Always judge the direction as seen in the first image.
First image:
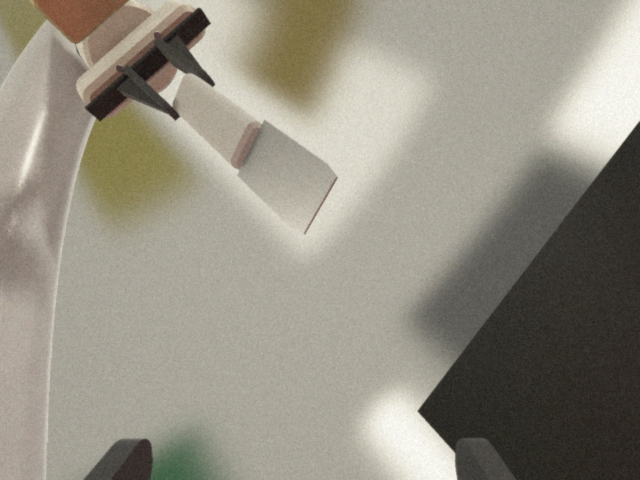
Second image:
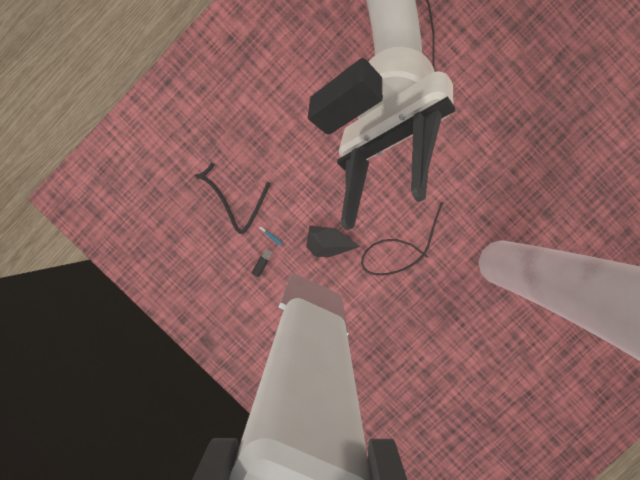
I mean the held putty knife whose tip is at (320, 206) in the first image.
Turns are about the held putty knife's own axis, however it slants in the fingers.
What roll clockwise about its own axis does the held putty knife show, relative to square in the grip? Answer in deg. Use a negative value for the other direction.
-25
